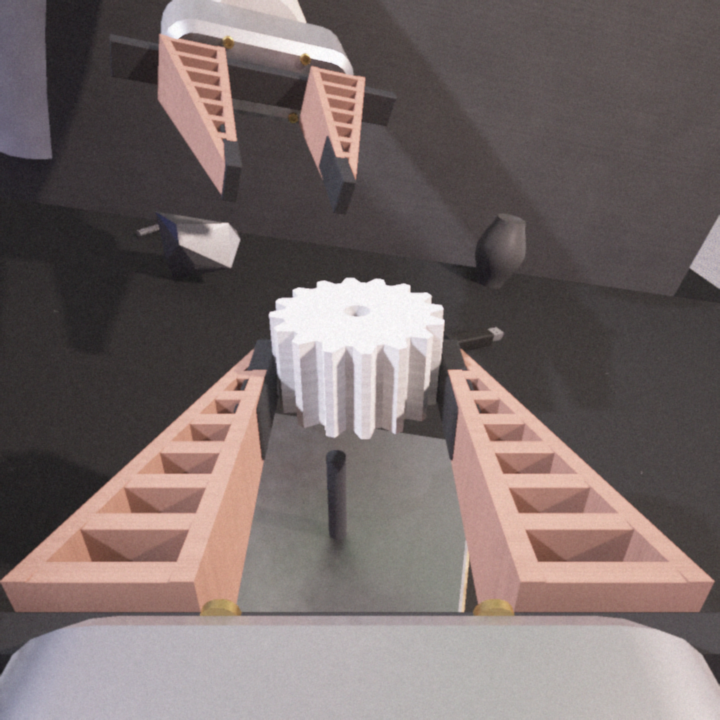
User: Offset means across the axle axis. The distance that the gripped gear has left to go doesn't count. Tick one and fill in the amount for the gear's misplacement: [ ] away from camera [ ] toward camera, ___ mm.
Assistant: Toward camera, 3 mm

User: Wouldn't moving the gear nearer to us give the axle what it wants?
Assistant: No

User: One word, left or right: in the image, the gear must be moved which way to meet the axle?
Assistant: left

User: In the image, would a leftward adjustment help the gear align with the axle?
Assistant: Yes
